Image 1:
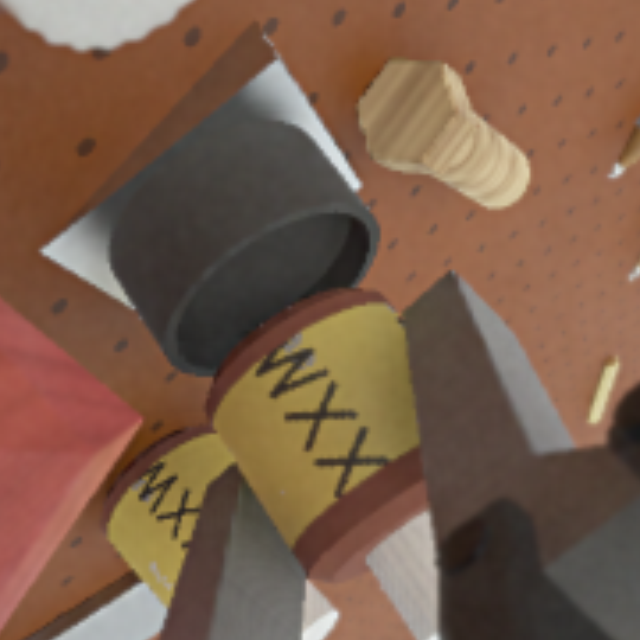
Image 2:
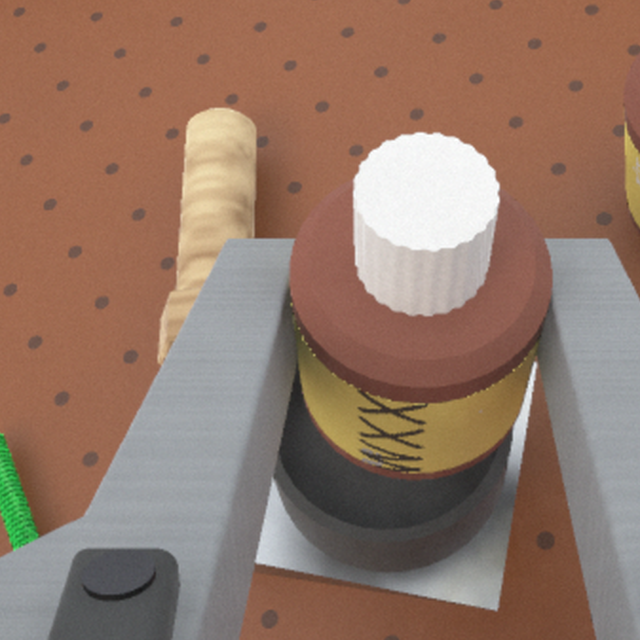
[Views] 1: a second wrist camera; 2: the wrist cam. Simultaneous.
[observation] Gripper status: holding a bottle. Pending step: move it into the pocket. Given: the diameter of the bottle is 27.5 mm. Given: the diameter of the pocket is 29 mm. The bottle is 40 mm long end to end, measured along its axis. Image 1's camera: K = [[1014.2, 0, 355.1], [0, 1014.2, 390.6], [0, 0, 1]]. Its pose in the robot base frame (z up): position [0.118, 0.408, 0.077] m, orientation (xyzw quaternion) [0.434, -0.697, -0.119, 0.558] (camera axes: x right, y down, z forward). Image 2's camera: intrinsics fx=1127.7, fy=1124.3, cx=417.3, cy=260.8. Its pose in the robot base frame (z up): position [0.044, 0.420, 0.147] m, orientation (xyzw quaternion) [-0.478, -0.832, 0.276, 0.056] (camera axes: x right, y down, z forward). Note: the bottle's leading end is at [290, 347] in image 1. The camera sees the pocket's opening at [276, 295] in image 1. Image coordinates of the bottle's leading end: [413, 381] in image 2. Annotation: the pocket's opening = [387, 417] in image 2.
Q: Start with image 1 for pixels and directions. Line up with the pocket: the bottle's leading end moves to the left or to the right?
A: right

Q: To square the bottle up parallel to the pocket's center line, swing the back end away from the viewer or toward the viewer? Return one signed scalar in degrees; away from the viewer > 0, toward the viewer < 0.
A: -3

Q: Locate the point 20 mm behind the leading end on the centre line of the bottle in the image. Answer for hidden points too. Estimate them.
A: [375, 473]

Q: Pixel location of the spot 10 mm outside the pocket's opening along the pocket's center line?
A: [318, 353]

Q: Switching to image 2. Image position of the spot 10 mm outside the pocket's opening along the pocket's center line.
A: [385, 386]

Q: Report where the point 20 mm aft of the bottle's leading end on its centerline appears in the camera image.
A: [419, 299]

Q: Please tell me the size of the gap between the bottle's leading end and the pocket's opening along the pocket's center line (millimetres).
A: 5.5 mm

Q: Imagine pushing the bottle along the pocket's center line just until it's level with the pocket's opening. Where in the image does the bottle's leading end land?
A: [414, 398]

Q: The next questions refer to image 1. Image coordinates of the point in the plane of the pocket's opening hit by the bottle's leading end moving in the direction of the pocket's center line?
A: [268, 315]
